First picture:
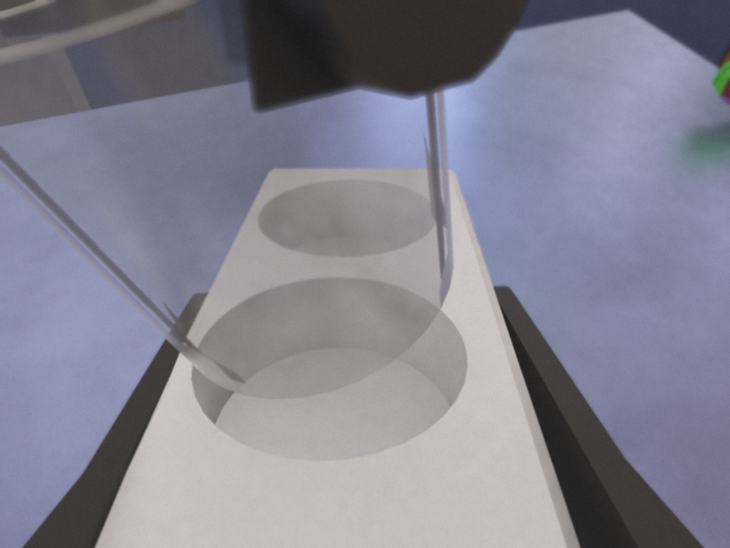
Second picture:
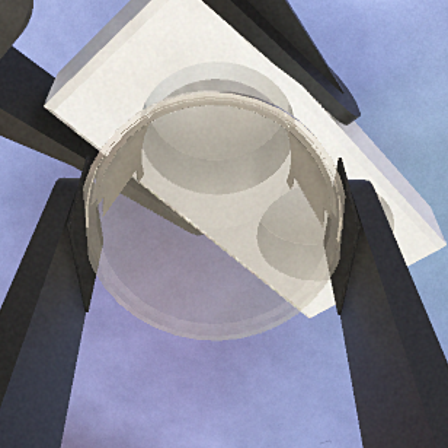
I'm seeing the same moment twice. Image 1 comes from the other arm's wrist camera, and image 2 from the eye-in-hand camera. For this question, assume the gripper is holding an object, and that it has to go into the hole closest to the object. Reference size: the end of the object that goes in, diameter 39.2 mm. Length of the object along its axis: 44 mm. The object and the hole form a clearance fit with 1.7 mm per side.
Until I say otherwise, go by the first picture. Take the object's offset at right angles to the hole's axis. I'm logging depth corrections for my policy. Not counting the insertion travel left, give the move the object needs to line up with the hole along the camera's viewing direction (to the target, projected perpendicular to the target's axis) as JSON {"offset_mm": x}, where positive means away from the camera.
{"offset_mm": 2.0}

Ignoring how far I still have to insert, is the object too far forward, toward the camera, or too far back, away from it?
It's too far forward.

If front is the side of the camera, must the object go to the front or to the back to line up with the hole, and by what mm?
To the back, 2.0 mm.

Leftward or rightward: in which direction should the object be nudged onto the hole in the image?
Rightward

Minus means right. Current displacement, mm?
2.1 mm

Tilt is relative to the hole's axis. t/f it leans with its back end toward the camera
true

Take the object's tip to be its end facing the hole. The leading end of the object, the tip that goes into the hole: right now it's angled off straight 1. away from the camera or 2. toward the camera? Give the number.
1

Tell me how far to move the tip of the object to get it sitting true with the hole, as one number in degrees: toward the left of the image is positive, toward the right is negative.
14.2°

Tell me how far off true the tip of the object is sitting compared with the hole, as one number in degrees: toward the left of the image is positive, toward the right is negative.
-14.2°

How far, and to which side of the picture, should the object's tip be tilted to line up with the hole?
14.2° to the left
